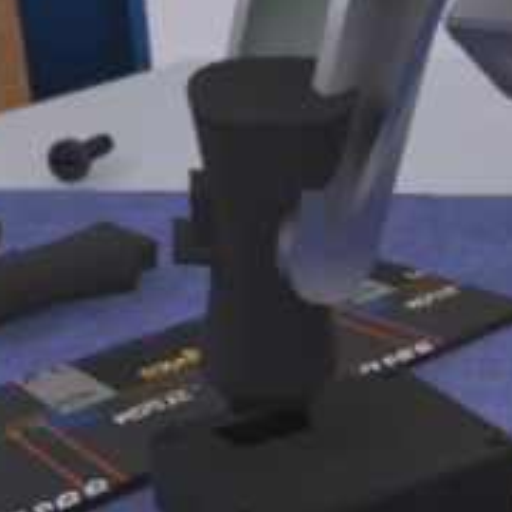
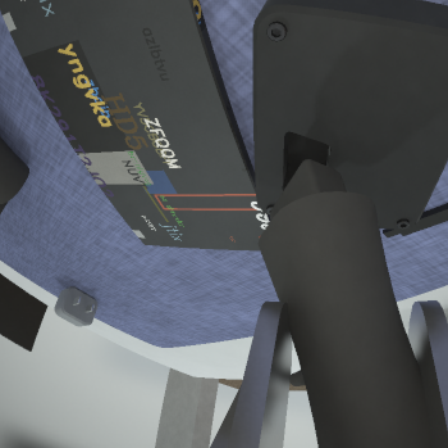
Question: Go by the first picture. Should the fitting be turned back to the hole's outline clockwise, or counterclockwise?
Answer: counterclockwise
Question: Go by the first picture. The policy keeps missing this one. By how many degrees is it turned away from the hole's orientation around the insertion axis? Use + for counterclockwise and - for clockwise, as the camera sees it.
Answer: -21°
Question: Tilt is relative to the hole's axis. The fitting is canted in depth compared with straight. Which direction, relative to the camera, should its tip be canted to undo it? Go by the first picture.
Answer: Toward the camera
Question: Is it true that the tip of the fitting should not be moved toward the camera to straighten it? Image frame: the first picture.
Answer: No
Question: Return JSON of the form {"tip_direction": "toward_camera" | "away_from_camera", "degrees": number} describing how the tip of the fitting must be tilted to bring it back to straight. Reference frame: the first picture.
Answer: {"tip_direction": "toward_camera", "degrees": 18}
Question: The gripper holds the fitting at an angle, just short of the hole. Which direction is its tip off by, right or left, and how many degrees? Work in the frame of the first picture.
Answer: Left, 3 degrees
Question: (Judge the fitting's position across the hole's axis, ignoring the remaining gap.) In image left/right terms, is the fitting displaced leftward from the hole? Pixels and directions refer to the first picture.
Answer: No
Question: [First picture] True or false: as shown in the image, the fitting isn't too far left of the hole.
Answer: True
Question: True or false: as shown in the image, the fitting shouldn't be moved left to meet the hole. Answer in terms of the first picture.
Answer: False
